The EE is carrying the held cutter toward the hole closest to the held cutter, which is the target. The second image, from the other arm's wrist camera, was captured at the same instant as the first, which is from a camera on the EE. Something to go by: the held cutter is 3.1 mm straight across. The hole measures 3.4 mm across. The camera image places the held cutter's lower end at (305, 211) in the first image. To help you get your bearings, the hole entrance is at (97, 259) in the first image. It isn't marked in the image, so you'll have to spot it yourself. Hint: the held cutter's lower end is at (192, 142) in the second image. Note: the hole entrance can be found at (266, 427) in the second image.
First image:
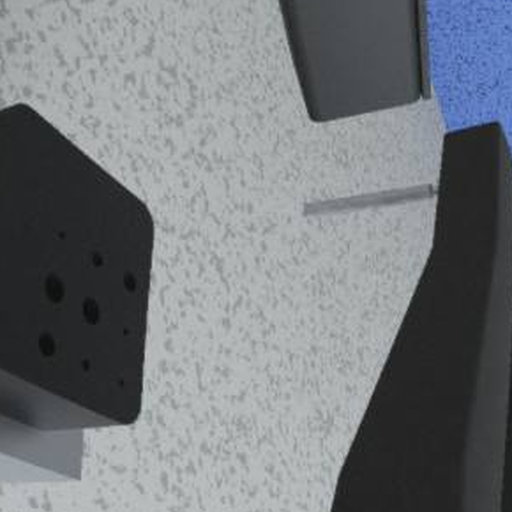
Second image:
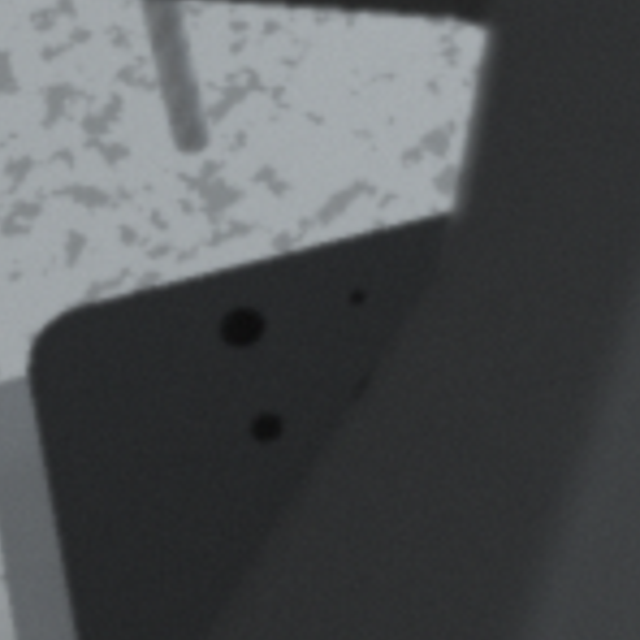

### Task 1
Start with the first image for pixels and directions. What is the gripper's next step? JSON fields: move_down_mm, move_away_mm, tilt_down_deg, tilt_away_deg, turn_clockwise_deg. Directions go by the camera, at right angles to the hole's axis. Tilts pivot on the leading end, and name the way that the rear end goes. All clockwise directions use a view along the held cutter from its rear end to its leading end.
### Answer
{"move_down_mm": 0.2, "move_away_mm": 0.6, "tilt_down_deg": -4, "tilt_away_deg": -5, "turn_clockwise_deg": 0}
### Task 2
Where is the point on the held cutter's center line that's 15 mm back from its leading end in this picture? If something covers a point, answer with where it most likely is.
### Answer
(381, 199)
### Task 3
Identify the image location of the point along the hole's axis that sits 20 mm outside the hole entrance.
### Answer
(171, 243)
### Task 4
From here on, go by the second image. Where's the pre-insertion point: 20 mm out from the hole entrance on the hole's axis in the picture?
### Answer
(239, 325)
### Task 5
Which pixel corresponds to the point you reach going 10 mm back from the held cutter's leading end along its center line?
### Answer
(174, 63)
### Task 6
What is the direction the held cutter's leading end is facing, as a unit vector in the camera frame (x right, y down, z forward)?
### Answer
[0.02, 0.69, 0.73]
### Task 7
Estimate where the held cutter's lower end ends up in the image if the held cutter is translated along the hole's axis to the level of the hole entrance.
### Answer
(269, 432)
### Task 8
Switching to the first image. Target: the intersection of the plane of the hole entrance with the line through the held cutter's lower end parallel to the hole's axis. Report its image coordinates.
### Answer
(95, 259)
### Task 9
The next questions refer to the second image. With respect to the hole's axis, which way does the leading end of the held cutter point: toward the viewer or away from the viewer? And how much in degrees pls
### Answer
7° toward
